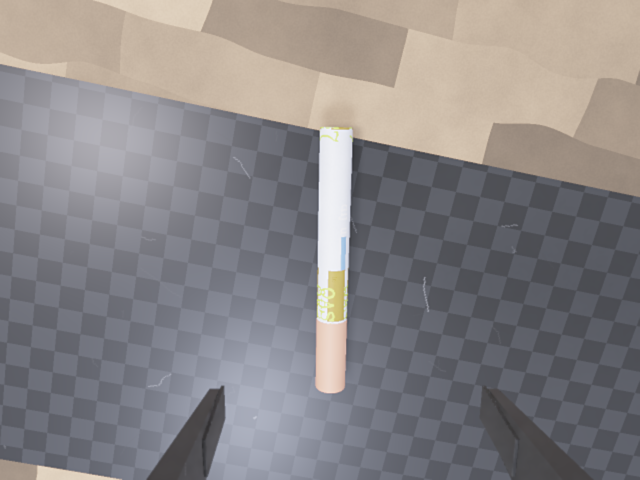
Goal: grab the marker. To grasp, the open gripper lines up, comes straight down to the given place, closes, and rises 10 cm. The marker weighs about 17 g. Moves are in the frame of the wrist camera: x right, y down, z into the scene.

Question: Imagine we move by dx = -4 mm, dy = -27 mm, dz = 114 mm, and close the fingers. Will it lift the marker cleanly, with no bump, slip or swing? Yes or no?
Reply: No

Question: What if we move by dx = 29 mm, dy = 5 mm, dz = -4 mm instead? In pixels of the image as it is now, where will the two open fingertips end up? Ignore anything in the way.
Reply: [334, 424] and [596, 424]

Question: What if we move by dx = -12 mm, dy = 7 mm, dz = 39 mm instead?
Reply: [210, 385] and [409, 385]
